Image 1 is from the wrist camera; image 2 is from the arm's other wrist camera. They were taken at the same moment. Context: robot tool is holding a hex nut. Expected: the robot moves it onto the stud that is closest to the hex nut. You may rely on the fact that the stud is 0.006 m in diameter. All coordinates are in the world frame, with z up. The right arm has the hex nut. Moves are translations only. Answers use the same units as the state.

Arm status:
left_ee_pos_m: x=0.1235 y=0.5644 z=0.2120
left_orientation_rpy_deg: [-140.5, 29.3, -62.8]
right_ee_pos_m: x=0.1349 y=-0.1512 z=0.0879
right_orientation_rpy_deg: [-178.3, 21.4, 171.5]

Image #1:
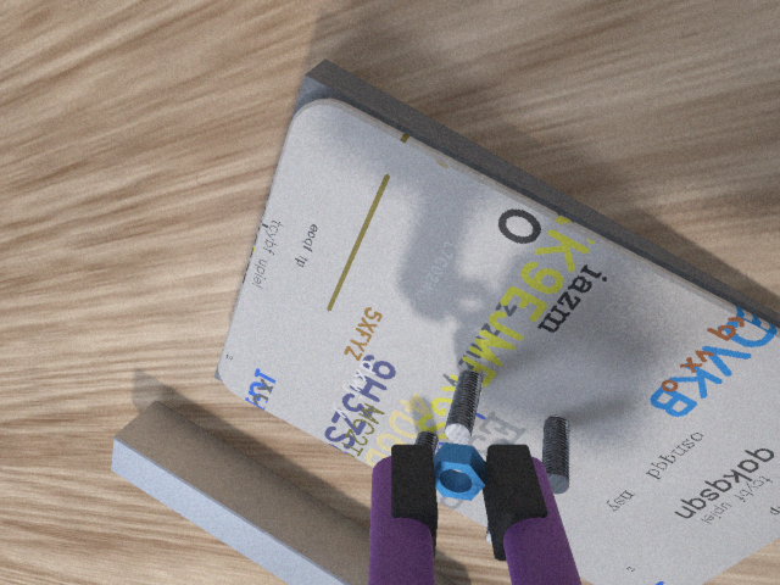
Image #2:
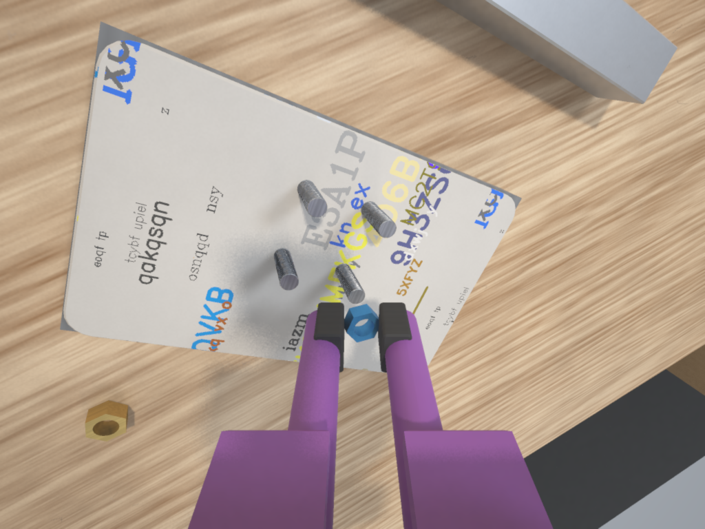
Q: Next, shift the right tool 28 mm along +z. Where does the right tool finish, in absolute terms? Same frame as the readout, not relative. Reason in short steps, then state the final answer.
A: Now at x=0.1349 y=-0.1512 z=0.0879
Move by x=0.0000 y=0.0000 z=0.0280
x: 0.1349 + 0.0000 = 0.1349
y: -0.1512 + 0.0000 = -0.1512
z: 0.0879 + 0.0280 = 0.1159
=> x=0.1349 y=-0.1512 z=0.1159
